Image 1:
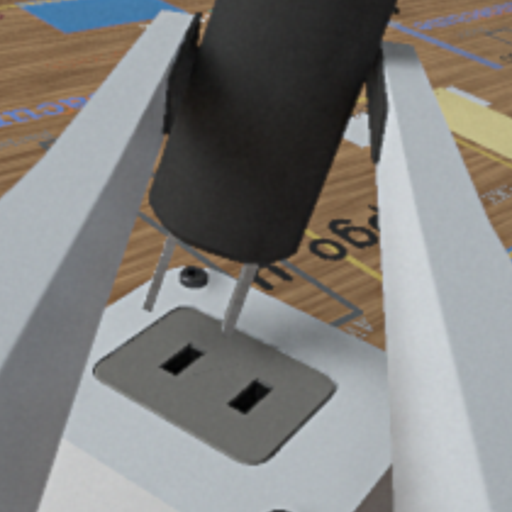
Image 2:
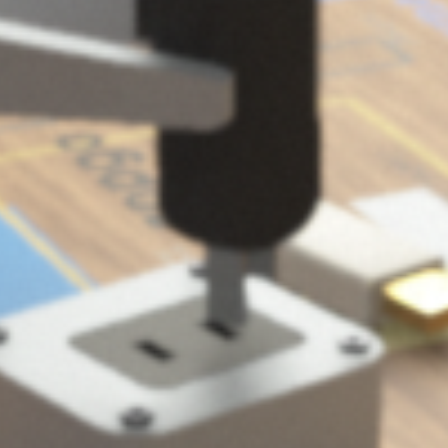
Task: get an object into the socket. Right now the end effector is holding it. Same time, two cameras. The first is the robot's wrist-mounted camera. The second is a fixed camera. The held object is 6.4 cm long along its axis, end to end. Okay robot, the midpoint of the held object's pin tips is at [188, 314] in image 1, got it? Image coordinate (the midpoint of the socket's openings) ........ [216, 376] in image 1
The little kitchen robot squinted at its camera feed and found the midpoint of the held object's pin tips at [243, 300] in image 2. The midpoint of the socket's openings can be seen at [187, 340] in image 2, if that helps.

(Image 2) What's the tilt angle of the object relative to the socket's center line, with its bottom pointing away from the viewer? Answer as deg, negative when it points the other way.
12

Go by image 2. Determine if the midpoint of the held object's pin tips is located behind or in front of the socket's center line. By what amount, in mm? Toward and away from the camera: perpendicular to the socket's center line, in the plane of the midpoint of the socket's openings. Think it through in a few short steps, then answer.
Image 2: bottom at [243, 300], socket at [187, 340]
Image 1: bottom at [188, 314], socket at [216, 376]
Let g be the gap along the axis, d the offset away from image 2's camera, and s the offset to the right in image 2
s ≈ 8.6 mm
In image 2 it looks 6.1 mm out along the axis: 0.91 g + 0.41 d = 6.1
In image 1 it looks -5.6 mm across the axis (right is positive): -0.93 d - 0.36 s = -5.6
Solving: g = 5.5 mm, d = 2.7 mm
=> behind, 2.7 mm

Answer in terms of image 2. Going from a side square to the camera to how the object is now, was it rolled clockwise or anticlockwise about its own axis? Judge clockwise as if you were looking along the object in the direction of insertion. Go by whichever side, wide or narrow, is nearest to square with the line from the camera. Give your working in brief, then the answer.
Across its bottom, its midline runs from [224, 296] to [262, 304]
Square to the camera, that would run from [222, 301] to [263, 299]
So it's rolled about 23° clockwise
=> clockwise

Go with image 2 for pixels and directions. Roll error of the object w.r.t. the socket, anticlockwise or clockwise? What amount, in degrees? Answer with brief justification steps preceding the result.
Across its bottom, its midline runs from [224, 296] to [262, 304]
Matched to the socket, that would run from [230, 291] to [255, 309]
So it's rolled about 29° anticlockwise
=> anticlockwise, 29°
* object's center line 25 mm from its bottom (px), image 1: [240, 175]
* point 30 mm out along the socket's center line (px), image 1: [239, 201]
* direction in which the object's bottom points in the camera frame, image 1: [-0.33, 0.90, 0.28]
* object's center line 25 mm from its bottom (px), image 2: [238, 166]
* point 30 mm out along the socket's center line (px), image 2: [186, 159]
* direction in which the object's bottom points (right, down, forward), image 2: [0.05, 0.82, 0.57]
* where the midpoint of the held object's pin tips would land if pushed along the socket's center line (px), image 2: [243, 332]
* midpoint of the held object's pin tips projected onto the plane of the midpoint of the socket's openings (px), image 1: [185, 343]

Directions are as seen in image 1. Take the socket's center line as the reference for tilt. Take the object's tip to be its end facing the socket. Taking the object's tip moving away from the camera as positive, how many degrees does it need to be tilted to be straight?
3°

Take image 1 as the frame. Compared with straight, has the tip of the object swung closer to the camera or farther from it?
closer

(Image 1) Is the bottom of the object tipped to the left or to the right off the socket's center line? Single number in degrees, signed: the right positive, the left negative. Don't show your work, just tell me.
-12

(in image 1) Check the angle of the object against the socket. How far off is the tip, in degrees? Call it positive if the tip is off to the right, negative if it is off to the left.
-12°
